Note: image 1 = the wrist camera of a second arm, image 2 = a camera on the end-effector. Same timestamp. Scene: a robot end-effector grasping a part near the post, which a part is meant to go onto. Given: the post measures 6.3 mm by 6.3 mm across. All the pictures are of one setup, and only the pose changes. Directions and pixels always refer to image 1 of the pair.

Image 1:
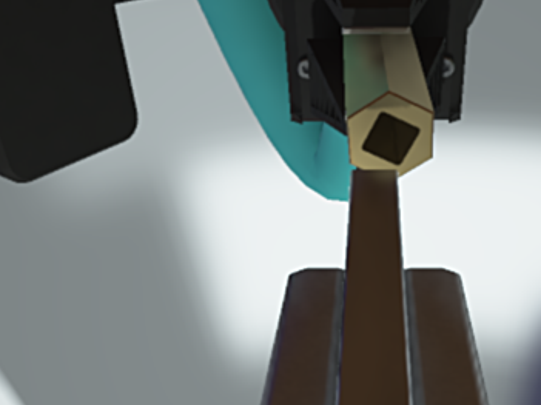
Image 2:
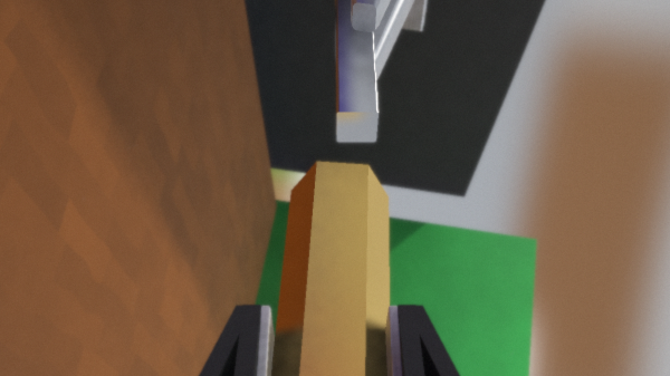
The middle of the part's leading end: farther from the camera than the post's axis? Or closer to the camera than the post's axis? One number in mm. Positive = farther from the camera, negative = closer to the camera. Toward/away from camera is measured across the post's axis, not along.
-3
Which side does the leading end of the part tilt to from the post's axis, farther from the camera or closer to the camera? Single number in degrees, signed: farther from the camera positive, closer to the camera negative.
3
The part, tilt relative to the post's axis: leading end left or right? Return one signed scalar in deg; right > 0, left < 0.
3
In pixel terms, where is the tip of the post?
(374, 190)
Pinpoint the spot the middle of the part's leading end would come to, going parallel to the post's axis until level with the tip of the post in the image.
(392, 172)
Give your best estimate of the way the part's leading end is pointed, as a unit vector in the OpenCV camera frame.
[0.02, 0.62, -0.78]

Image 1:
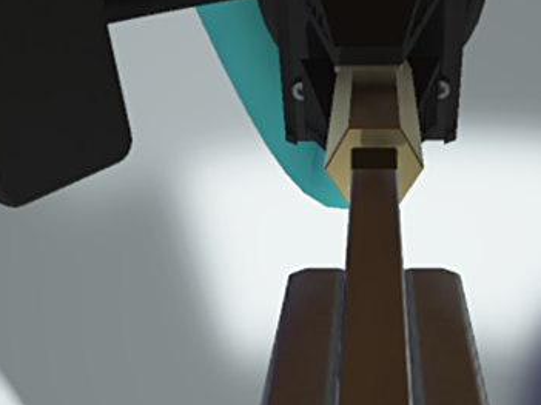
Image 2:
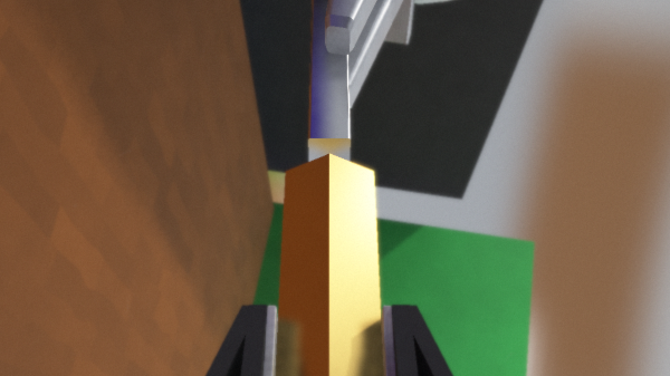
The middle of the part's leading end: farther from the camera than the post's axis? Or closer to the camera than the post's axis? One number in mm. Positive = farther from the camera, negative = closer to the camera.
0
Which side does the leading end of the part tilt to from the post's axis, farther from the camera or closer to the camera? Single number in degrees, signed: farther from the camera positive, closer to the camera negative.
0
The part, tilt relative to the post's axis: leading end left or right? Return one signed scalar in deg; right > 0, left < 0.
0
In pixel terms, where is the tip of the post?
(374, 190)
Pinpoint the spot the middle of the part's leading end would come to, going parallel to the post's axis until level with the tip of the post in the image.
(374, 190)
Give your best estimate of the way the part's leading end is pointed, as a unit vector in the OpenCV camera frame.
[-0.03, 0.59, -0.81]

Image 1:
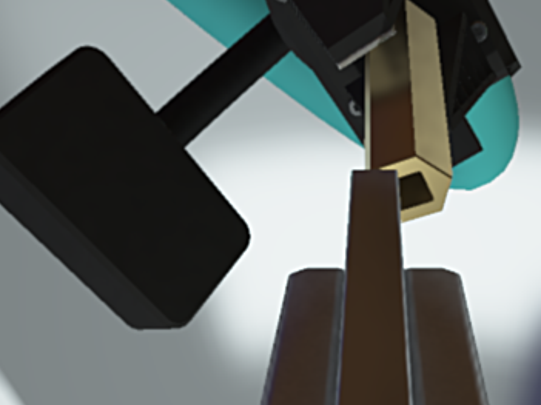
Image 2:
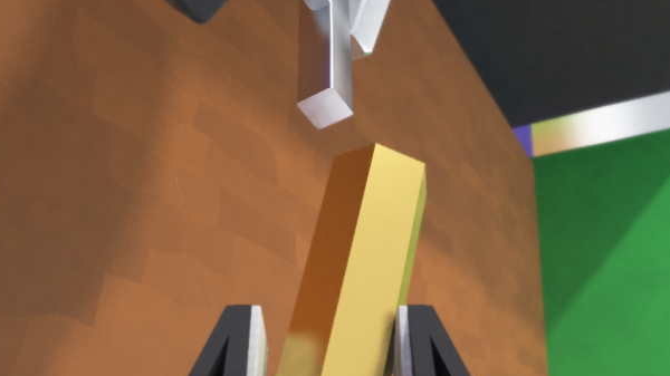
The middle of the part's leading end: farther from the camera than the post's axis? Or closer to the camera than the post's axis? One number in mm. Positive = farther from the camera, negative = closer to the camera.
7
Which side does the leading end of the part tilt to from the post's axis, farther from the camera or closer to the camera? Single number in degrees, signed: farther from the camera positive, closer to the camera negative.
15
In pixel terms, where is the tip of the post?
(374, 190)
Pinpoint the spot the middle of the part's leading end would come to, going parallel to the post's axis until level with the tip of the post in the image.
(410, 230)
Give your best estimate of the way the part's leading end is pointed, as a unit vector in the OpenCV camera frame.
[-0.02, 0.78, -0.63]

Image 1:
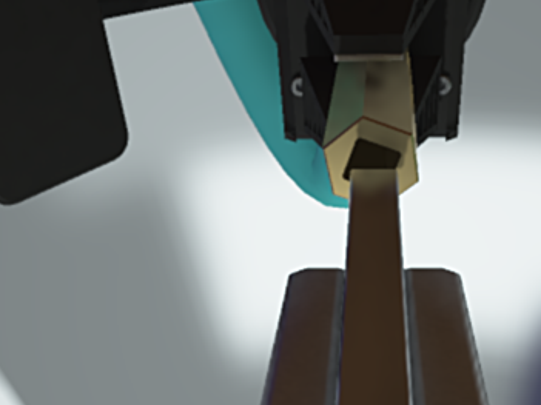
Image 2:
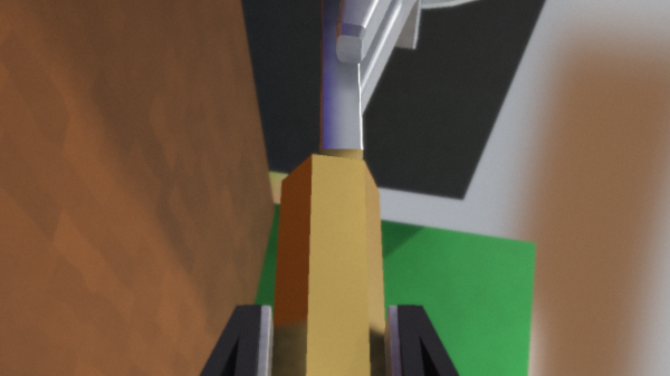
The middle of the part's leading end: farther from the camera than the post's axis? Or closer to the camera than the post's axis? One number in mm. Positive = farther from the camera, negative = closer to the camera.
-2
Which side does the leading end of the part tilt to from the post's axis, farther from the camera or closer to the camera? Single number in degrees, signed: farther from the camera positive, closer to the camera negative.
0
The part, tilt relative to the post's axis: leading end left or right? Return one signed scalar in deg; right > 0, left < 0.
-1
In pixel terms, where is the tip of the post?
(374, 190)
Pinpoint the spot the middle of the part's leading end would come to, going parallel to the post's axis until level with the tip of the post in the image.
(371, 180)
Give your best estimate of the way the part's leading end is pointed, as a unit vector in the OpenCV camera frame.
[-0.04, 0.59, -0.80]

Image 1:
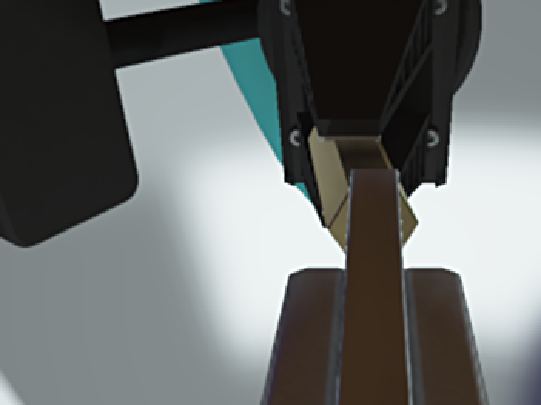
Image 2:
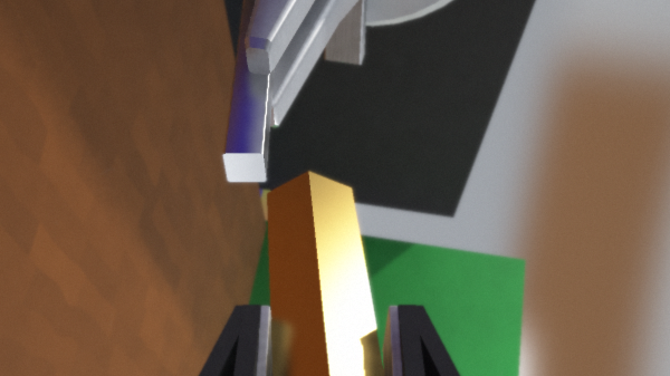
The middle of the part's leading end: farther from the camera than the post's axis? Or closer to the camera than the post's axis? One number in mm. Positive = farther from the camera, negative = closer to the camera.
11
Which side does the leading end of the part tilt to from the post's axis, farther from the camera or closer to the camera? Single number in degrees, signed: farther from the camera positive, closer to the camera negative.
-5
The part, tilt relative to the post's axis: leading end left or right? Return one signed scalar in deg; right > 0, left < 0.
8
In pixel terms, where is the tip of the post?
(374, 190)
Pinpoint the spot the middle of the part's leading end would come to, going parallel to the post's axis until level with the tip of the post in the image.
(373, 256)
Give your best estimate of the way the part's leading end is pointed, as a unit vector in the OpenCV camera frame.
[0.12, 0.51, -0.85]
